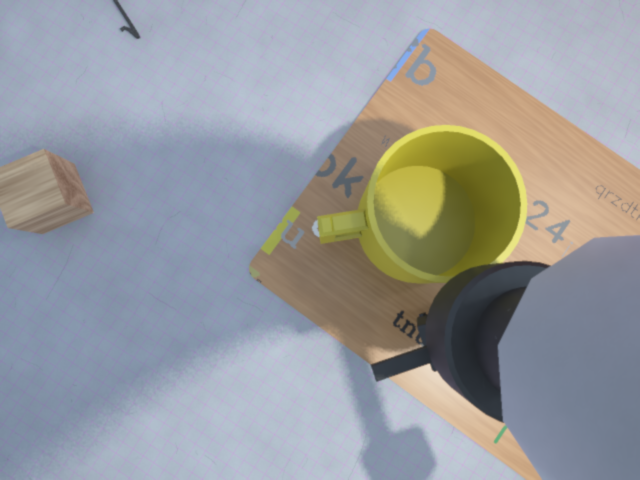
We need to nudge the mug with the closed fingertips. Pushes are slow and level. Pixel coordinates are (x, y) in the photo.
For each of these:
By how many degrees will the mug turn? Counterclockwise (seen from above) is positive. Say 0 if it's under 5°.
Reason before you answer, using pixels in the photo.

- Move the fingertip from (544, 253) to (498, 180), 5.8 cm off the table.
Center of mass: (419, 216)
Looking along the push, its line passes 4.7 cm right of the center of mass.
Pushing on the right turns it counterclockwise.
Answer: 30
